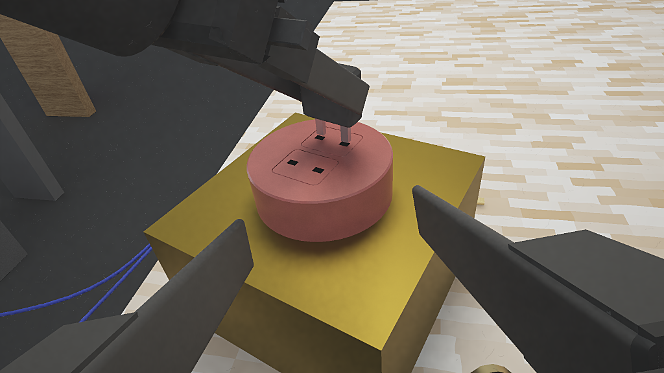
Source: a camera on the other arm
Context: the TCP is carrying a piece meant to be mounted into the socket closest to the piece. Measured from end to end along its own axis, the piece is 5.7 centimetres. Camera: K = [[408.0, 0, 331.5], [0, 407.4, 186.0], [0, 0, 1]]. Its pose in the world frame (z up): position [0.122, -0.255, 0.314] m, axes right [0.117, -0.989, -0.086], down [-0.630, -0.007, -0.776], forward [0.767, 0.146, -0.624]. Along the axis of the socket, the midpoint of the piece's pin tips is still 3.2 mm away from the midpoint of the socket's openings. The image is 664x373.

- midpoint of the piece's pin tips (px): (333, 137)
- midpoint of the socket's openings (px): (331, 140)
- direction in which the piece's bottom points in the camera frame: [0.06, 0.76, 0.65]
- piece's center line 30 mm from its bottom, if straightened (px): (330, 101)
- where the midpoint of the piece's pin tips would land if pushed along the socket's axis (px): (334, 141)
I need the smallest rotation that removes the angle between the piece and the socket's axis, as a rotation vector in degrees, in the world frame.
[-2, 1, 0]
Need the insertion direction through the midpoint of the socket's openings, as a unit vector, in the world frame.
[0.00, 0.00, -1.00]
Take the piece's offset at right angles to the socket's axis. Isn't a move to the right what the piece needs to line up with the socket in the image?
No
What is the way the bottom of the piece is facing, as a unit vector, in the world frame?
[0.03, 0.03, -1.00]
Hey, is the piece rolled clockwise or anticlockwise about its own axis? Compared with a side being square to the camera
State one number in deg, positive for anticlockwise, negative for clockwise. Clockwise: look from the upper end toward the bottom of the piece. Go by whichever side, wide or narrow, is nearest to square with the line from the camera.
-34.3
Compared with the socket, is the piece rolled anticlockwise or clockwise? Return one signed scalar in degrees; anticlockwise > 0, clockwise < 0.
-0.9
